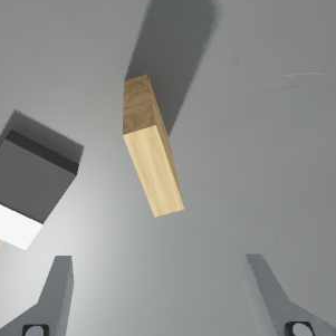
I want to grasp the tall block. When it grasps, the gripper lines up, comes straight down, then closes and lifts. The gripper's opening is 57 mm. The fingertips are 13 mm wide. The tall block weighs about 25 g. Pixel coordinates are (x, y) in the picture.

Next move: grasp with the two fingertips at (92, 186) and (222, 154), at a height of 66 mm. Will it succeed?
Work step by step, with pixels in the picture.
Way in: clear.
Between the pads: nothing. They close 2 mm short of it.
Answer: No
